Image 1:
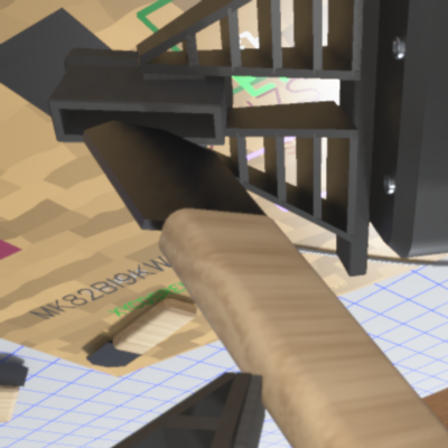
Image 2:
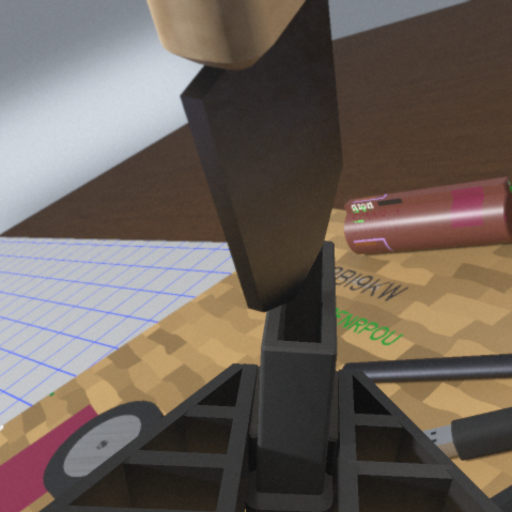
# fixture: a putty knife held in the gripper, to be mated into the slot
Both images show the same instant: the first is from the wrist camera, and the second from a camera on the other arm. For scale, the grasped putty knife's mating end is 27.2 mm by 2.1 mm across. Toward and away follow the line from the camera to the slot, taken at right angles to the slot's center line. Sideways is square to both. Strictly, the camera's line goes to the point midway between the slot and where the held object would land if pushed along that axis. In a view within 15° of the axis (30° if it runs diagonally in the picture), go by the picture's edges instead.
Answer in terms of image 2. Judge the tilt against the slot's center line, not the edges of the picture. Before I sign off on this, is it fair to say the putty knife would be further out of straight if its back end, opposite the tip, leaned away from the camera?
No
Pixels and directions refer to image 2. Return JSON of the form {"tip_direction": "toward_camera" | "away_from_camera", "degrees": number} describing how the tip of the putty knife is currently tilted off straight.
{"tip_direction": "away_from_camera", "degrees": 25}
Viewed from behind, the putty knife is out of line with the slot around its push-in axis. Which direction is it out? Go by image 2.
Clockwise
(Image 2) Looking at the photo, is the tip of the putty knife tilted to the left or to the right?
To the right.
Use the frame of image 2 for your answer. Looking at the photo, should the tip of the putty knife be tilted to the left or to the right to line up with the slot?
To the left.
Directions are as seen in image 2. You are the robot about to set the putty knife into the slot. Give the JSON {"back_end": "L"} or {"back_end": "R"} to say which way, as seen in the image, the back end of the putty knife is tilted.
{"back_end": "L"}
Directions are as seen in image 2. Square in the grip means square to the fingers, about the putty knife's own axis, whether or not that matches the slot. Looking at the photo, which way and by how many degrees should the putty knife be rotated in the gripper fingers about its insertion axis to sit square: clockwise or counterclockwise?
counterclockwise, 26°
